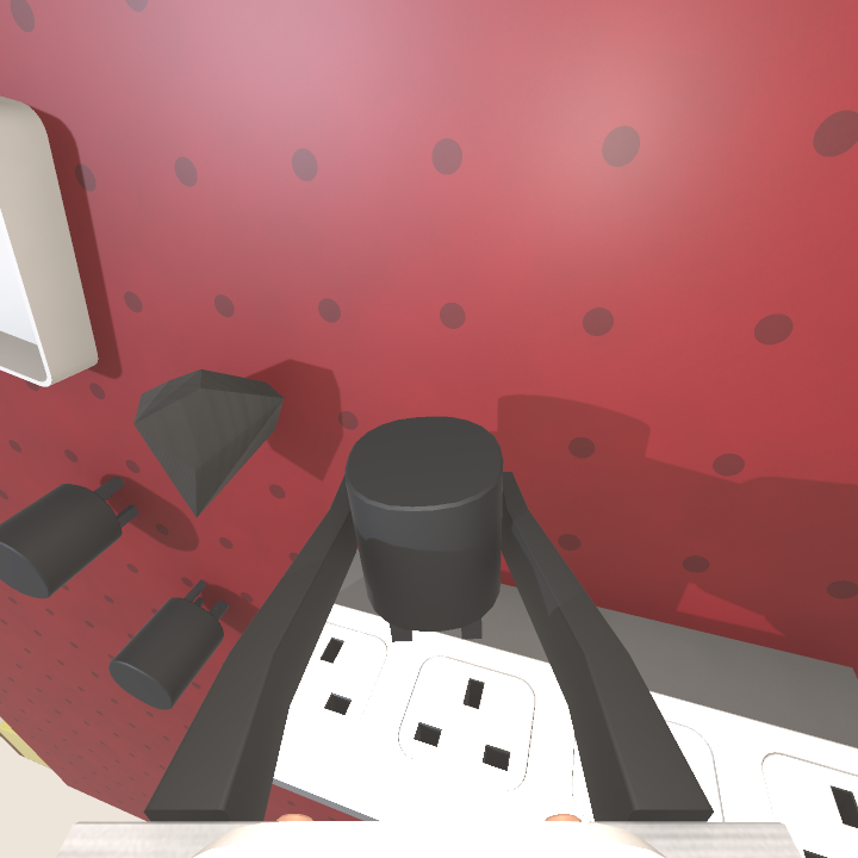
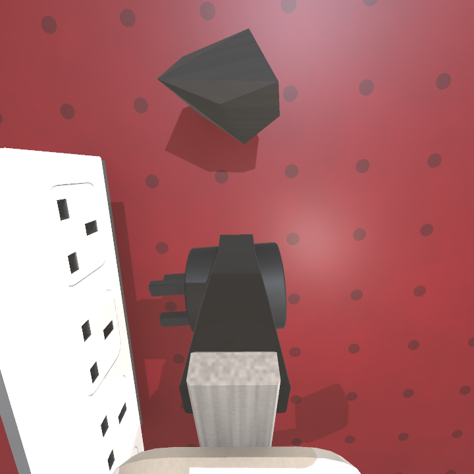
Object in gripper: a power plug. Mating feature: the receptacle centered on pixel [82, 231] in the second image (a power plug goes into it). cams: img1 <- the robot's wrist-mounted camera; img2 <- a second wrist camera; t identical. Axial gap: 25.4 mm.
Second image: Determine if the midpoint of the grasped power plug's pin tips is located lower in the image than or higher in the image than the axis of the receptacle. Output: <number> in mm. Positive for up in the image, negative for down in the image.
-29.5

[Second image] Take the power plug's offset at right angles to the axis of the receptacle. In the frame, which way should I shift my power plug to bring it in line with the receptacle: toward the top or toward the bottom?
top

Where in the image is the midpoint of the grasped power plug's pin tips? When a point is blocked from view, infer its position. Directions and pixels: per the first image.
(436, 610)

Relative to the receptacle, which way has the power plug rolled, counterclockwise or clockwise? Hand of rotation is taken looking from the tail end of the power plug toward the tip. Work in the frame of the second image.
counterclockwise

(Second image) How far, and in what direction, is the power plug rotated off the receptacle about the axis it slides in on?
17.7 degrees counterclockwise

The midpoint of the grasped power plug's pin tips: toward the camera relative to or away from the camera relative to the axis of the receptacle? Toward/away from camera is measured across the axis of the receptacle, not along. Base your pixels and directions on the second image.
away

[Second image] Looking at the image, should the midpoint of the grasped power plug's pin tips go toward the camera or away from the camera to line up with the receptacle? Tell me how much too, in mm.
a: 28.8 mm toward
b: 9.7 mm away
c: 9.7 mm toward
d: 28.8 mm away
a

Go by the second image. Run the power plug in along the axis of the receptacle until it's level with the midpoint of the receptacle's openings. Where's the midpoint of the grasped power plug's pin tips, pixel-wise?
(112, 292)

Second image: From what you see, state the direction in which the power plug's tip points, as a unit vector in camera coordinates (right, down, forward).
[-1.00, 0.07, 0.03]

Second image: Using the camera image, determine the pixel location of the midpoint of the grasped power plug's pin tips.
(160, 291)

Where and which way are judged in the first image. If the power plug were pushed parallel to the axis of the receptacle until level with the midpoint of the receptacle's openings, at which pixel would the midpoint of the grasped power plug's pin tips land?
(436, 655)

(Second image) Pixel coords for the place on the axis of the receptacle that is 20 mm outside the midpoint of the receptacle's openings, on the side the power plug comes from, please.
(128, 230)

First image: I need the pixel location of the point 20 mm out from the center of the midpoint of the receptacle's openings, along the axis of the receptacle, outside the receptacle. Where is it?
(314, 633)

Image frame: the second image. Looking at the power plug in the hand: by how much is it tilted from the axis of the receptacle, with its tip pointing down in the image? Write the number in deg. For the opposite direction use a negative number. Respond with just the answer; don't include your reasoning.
2.7

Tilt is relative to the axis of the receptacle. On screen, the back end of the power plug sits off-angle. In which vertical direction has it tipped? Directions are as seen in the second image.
Up

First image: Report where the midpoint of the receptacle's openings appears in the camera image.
(322, 668)

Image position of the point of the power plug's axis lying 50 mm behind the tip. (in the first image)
(427, 494)
